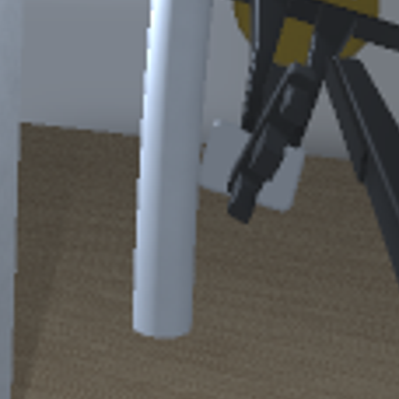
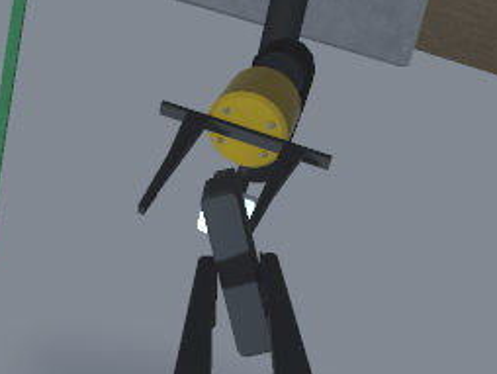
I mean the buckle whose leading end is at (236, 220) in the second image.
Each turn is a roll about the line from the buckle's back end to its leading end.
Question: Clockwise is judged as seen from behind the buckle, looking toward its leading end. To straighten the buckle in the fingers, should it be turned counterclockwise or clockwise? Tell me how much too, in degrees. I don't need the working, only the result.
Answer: Clockwise, 10.8°

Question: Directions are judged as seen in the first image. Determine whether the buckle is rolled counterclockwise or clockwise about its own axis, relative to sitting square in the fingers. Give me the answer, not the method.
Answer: Clockwise

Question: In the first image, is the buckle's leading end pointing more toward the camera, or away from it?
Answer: Toward

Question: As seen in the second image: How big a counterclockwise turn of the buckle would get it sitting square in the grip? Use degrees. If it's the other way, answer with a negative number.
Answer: -10.8
